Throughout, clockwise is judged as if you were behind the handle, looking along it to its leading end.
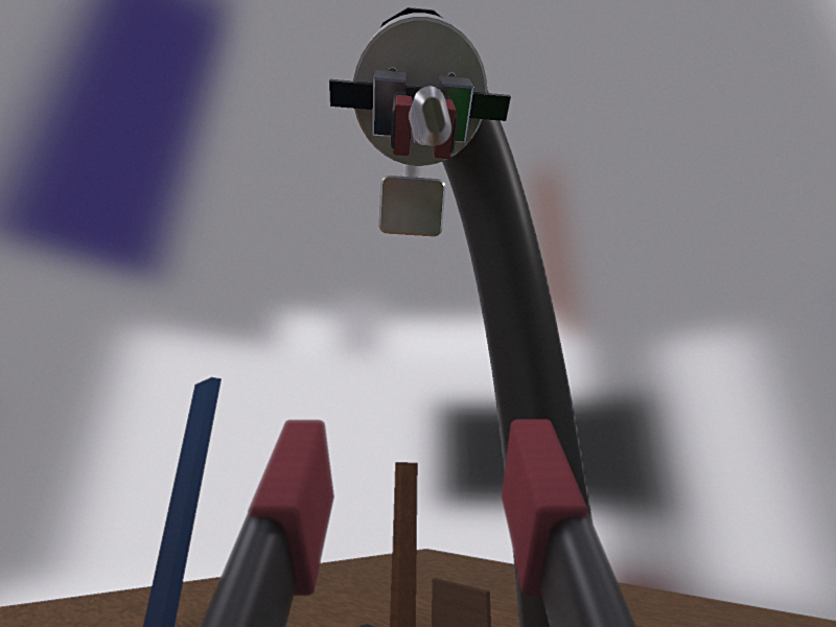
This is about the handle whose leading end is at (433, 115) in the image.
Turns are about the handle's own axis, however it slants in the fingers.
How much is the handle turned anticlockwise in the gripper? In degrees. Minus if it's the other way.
-21
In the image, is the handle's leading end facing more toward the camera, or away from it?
Toward
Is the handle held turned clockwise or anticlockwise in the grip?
Clockwise
